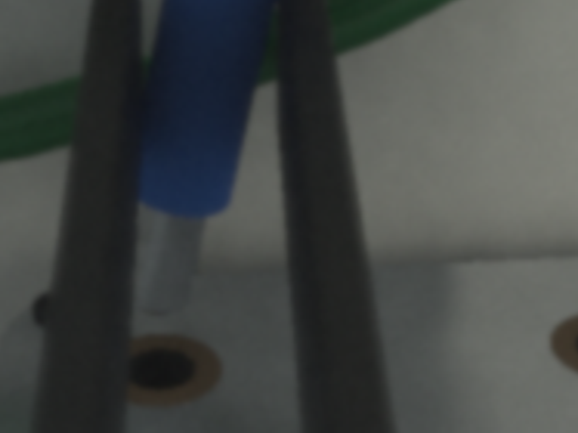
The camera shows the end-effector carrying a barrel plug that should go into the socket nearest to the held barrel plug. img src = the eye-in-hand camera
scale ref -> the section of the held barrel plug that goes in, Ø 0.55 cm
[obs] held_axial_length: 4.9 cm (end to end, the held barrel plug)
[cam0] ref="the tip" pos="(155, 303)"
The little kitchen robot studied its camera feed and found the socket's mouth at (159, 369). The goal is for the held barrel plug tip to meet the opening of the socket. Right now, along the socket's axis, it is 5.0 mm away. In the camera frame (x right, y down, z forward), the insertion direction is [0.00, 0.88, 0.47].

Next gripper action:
Swing the barrel plug's rear end 11 deg left, pivoting on its tip. Move the barrel plug 2.6 mm towards the camera. Then slide it straight in.
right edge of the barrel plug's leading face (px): (177, 306)
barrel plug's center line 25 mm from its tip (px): (211, 36)
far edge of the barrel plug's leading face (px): (154, 291)
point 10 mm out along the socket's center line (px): (157, 269)
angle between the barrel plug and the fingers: 90 deg
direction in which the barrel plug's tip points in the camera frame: [-0.20, 0.88, 0.43]
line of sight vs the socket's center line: 55 deg
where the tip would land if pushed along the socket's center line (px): (156, 351)
